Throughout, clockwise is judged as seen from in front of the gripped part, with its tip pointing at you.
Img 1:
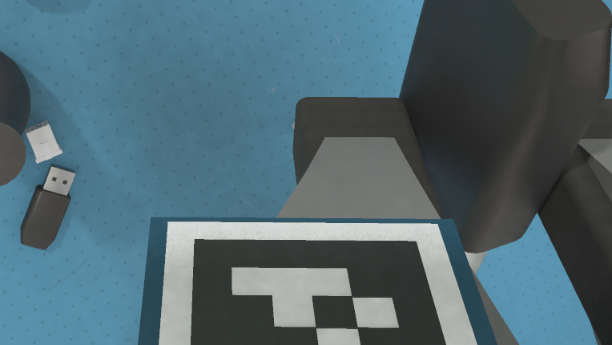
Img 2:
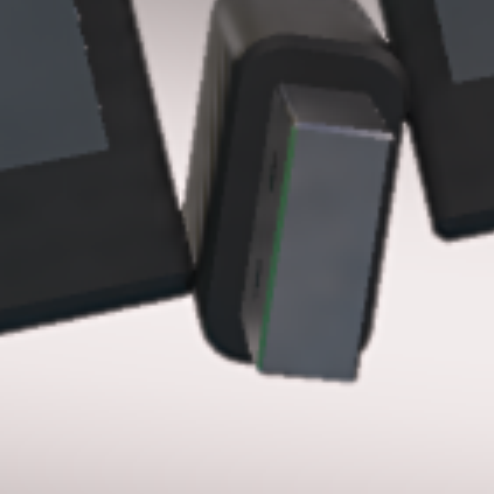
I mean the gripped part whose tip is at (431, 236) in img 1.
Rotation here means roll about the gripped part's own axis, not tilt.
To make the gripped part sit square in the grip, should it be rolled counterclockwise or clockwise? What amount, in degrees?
counterclockwise, 20 degrees

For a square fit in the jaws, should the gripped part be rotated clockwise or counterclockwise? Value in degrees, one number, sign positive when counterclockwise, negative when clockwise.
20
